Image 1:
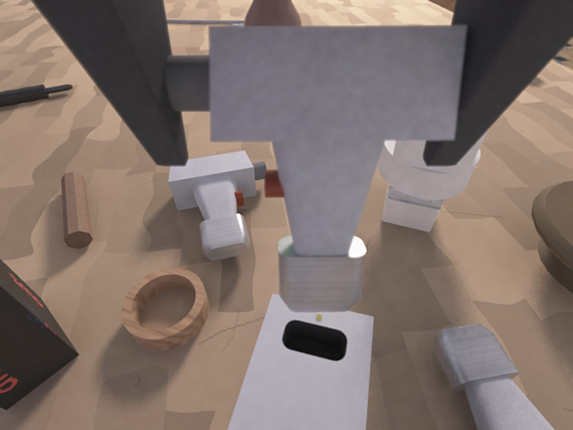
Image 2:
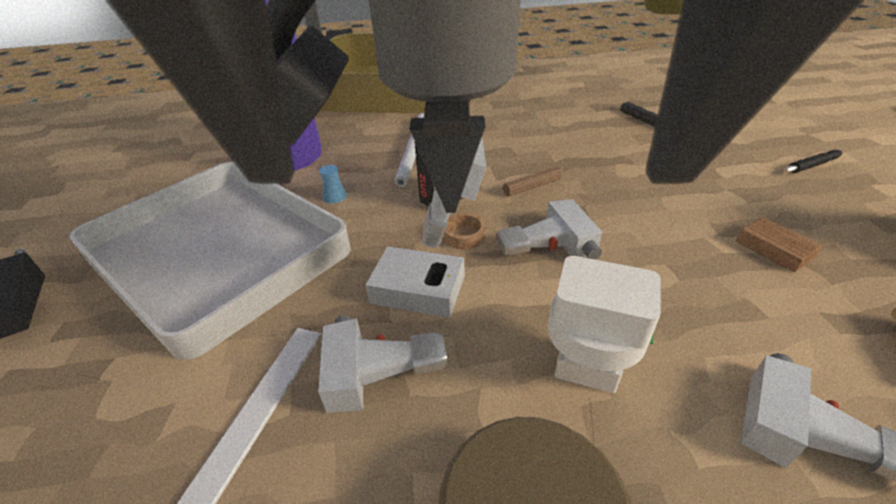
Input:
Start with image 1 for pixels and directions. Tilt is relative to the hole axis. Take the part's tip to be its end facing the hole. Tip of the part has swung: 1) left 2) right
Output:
2
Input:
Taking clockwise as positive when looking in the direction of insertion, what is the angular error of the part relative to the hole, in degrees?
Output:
-15°
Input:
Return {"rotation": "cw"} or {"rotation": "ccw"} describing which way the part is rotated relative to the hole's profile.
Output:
{"rotation": "ccw"}
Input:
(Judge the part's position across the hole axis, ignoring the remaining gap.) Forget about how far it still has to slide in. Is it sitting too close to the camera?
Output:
Yes
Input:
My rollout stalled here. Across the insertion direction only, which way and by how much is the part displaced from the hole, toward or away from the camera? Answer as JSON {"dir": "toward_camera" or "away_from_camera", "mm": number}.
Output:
{"dir": "toward_camera", "mm": 2}
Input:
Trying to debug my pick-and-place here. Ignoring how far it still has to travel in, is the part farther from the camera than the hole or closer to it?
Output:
Closer
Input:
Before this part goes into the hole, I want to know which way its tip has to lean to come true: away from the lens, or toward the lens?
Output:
Away from the lens
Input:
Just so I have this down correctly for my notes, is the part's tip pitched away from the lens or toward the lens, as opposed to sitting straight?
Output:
Toward
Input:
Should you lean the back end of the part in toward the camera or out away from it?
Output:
toward
